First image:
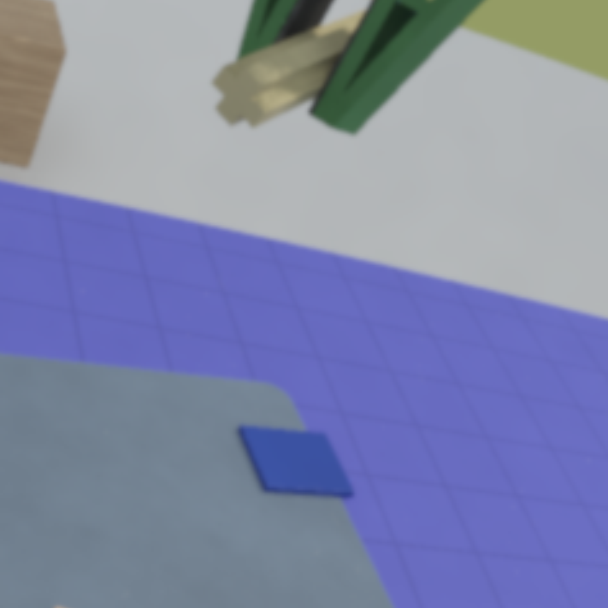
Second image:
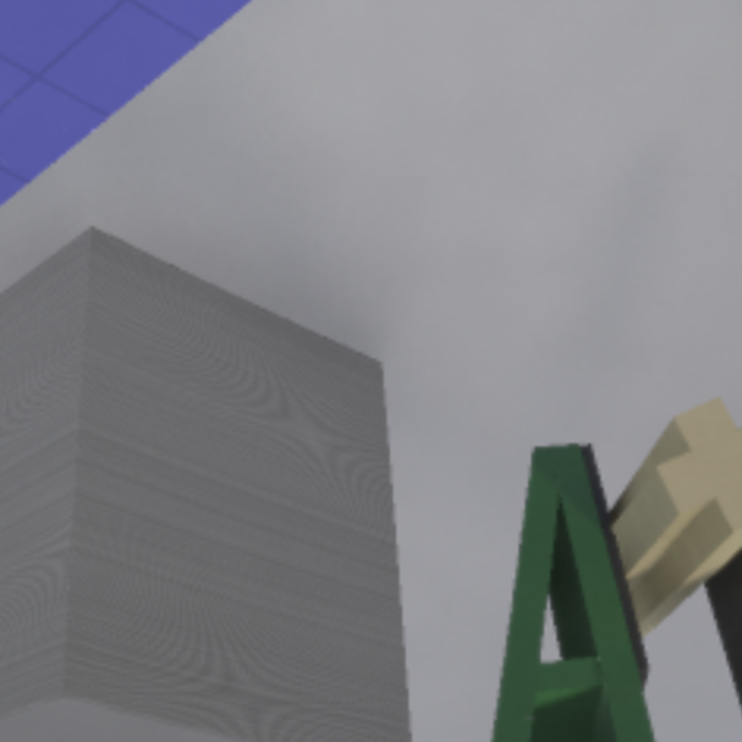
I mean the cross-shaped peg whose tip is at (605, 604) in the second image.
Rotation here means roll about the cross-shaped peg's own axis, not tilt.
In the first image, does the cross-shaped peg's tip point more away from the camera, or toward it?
Toward
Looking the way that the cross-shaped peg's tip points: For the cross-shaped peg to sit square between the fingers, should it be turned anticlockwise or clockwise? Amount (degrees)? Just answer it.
Clockwise, 18 degrees
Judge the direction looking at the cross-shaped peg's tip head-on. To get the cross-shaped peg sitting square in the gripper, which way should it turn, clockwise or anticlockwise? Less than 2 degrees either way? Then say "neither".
Anticlockwise
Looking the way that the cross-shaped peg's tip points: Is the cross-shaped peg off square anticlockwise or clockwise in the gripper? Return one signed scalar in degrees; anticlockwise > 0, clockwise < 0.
+18
